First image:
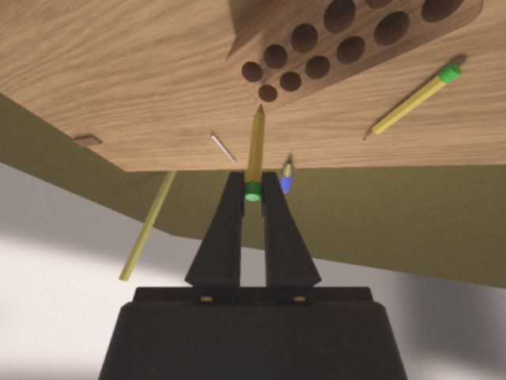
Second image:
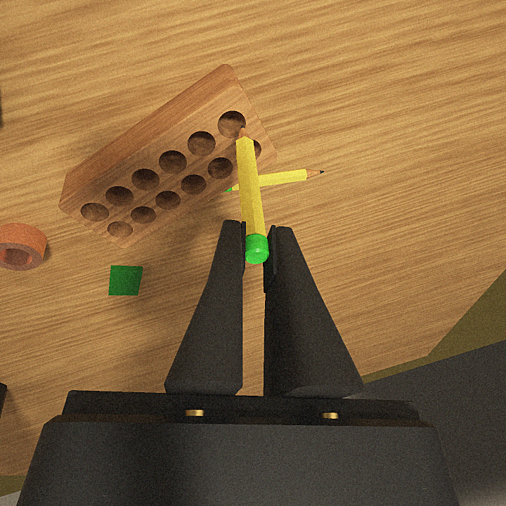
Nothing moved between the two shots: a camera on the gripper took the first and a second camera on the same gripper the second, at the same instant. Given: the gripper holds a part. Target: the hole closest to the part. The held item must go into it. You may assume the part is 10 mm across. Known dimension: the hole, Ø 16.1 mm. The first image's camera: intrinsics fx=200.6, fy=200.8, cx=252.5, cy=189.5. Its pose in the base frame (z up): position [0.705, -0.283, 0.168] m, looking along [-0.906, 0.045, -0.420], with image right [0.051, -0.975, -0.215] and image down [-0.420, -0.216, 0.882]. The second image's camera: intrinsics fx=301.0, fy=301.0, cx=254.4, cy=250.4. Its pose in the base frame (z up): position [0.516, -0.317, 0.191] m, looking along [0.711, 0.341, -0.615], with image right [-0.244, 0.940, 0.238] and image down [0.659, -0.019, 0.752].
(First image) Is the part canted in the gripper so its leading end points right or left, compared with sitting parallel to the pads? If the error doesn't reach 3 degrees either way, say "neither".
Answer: Right

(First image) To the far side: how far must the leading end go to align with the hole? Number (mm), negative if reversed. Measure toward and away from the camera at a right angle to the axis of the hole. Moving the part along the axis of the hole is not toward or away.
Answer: -4.5

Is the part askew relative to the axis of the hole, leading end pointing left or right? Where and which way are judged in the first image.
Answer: Left

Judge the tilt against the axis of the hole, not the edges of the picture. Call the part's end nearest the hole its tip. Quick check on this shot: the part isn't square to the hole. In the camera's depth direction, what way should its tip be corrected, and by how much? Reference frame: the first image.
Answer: Toward the camera, 7°

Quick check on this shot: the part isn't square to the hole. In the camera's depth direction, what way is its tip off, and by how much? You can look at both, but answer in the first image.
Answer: Away from the camera, 7°
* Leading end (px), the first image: (261, 104)
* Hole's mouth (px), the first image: (267, 93)
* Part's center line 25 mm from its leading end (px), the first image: (259, 125)
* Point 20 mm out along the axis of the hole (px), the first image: (262, 112)
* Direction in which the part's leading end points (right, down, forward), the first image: [0.08, -0.85, 0.52]
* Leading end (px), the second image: (242, 125)
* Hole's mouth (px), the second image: (231, 124)
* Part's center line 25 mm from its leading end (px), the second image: (245, 155)
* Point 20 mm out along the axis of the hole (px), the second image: (239, 144)
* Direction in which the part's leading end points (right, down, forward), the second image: [-0.09, -0.82, 0.57]
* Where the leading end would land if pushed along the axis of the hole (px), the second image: (239, 118)
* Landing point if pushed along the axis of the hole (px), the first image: (263, 97)
